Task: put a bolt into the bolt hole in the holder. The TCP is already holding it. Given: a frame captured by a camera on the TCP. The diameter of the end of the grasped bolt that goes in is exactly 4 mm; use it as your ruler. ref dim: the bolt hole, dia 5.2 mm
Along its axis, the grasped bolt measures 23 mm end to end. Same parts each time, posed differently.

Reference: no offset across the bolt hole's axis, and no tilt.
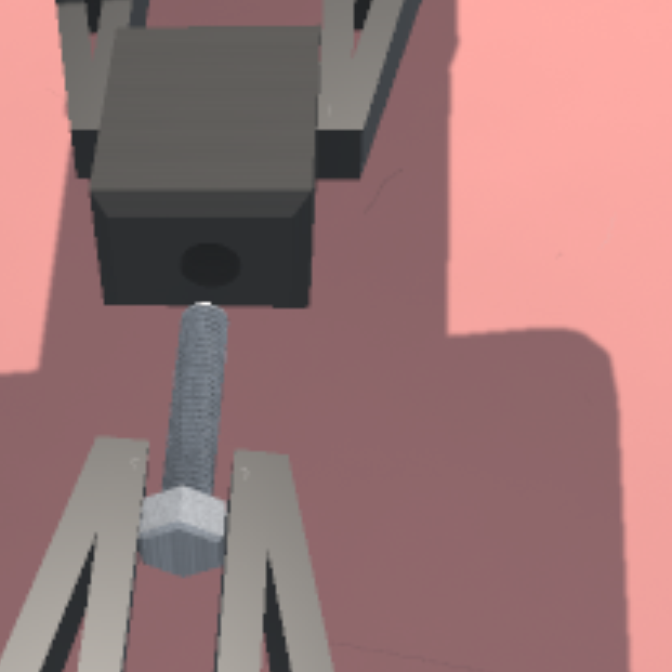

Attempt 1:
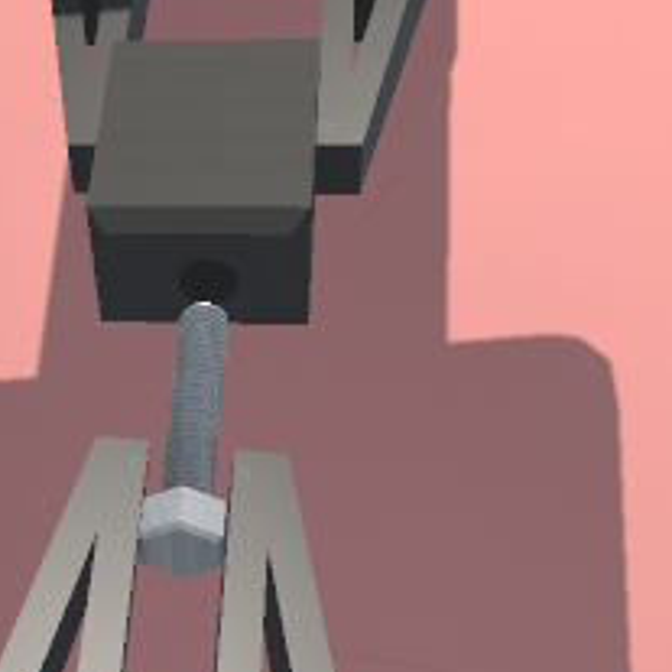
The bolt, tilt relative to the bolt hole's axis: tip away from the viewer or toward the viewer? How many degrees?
0°
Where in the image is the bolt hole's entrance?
(208, 282)
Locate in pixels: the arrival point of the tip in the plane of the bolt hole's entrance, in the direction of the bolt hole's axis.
(208, 283)
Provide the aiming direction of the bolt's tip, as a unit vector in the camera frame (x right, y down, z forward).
[0.12, -0.81, 0.57]
